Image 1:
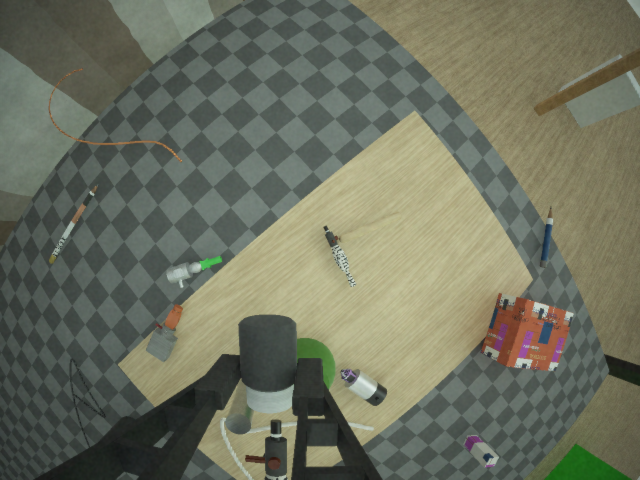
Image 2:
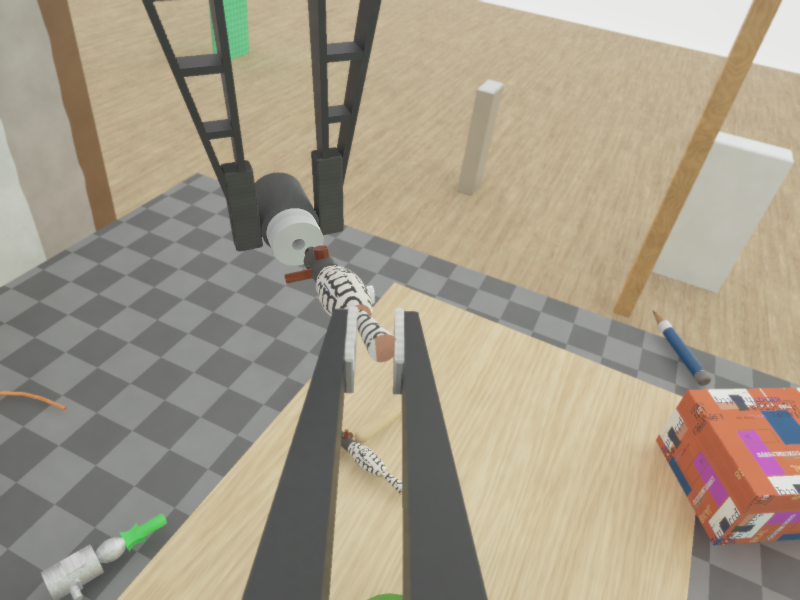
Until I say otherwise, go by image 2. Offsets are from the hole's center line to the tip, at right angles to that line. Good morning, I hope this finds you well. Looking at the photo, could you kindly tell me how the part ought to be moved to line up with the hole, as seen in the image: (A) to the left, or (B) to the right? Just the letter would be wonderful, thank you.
A
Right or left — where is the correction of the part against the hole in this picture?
Left
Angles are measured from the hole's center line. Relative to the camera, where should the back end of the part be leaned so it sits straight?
Away from the camera
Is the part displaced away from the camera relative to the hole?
No
